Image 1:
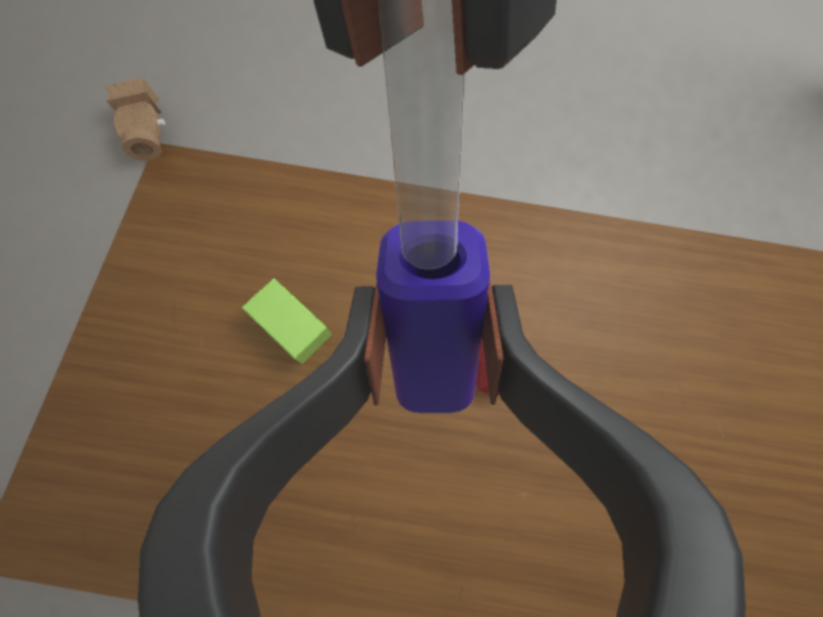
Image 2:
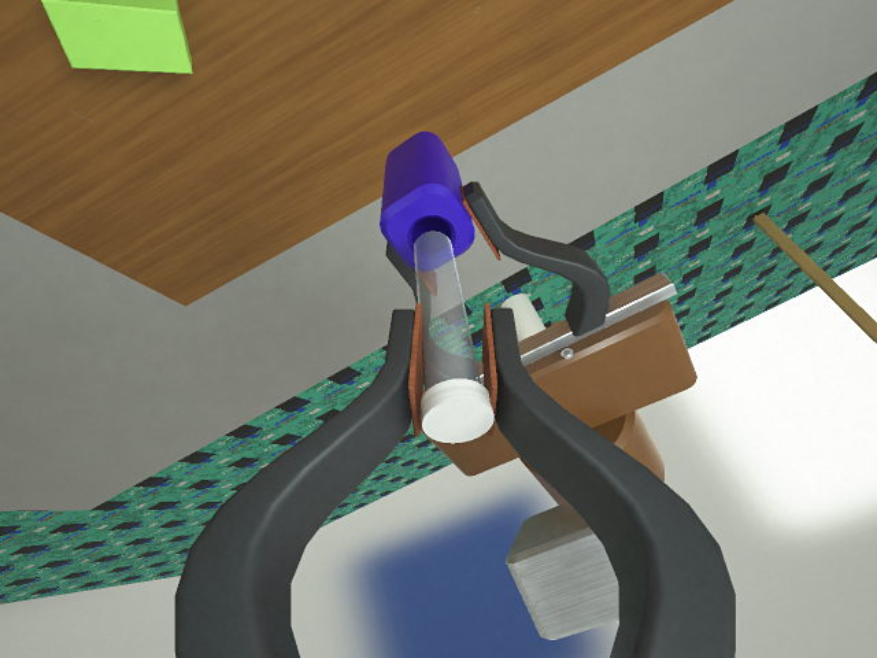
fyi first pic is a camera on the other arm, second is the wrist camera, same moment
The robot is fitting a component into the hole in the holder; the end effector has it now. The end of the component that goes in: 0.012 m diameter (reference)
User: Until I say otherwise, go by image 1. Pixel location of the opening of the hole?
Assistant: (433, 255)

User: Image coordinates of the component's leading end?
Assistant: (429, 251)

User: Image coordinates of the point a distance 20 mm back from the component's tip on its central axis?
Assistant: (427, 170)

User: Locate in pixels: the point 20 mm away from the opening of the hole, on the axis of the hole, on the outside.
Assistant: (431, 176)

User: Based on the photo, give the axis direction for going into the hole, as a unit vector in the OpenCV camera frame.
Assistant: [0.03, 0.65, 0.76]

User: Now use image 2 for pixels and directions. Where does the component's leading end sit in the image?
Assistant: (432, 246)

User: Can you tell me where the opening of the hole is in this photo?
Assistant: (431, 237)

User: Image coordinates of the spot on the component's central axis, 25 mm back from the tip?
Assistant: (439, 294)

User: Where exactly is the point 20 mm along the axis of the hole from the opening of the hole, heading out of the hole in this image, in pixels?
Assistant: (435, 271)

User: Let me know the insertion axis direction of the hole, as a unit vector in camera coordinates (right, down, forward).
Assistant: [-0.08, -0.64, 0.76]

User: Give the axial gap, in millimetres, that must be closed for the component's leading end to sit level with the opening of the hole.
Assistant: 3 mm

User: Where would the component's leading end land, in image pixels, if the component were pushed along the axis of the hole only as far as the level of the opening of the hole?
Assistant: (432, 242)

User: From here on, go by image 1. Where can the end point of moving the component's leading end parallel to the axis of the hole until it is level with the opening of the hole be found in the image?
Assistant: (429, 260)

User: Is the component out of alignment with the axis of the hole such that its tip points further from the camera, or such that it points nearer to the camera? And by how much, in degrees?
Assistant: further, 2 deg

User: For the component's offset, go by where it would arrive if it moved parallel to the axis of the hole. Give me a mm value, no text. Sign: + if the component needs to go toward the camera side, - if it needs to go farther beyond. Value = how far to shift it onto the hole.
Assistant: -2

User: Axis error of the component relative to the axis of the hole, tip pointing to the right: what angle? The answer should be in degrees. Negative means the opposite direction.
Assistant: 0

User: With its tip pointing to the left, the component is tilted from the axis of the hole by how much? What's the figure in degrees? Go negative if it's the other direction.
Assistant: 0

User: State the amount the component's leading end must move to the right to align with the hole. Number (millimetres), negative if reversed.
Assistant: 1

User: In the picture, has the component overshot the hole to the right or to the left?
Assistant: It has overshot to the left.

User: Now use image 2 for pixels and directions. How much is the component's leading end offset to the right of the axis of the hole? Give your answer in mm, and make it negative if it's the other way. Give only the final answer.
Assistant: 0
